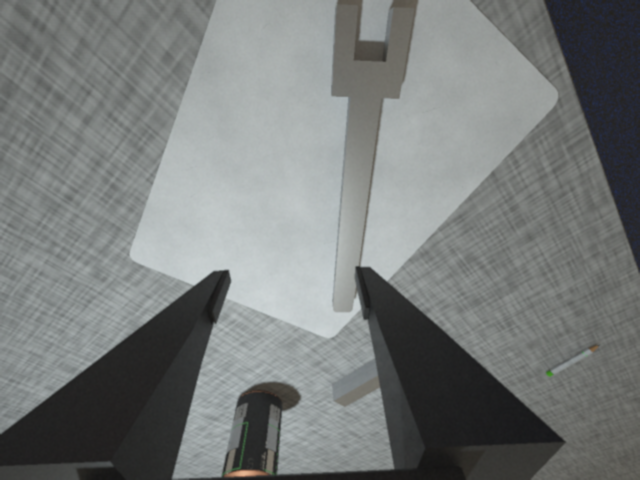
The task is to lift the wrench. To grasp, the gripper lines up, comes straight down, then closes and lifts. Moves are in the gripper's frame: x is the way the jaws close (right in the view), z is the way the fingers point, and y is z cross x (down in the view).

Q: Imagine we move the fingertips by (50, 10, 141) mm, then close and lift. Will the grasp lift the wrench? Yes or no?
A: Yes

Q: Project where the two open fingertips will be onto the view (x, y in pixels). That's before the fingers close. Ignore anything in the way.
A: (321, 187) and (385, 185)
